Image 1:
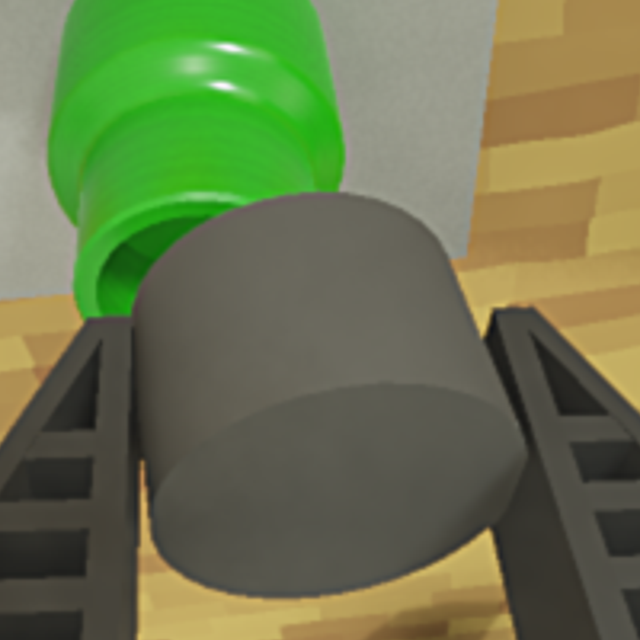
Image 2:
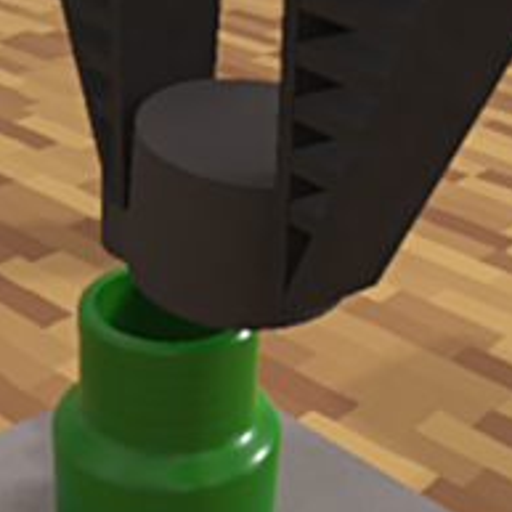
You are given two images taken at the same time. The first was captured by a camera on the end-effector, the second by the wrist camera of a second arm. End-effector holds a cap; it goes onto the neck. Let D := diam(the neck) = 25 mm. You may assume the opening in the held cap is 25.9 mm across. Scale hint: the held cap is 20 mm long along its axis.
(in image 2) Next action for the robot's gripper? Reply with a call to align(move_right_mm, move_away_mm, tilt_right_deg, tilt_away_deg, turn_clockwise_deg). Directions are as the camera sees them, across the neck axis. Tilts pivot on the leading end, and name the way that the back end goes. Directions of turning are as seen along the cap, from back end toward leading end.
align(-8.8, 3.2, -3, 5, 0)
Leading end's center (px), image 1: (292, 317)
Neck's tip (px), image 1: (201, 295)
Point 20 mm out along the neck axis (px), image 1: (206, 463)
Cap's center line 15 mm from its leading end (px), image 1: (326, 453)
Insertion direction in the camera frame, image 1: [-0.06, -0.74, 0.67]
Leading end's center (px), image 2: (238, 265)
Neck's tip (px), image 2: (169, 302)
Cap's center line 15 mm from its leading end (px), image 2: (250, 164)
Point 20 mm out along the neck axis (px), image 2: (173, 167)
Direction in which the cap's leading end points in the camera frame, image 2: [-0.11, 0.83, 0.54]
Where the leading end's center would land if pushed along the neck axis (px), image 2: (234, 317)
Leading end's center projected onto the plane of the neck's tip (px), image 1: (285, 257)
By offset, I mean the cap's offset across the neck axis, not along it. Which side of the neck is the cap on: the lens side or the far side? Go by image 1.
the lens side
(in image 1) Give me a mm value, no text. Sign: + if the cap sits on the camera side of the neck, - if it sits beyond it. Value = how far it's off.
4.3
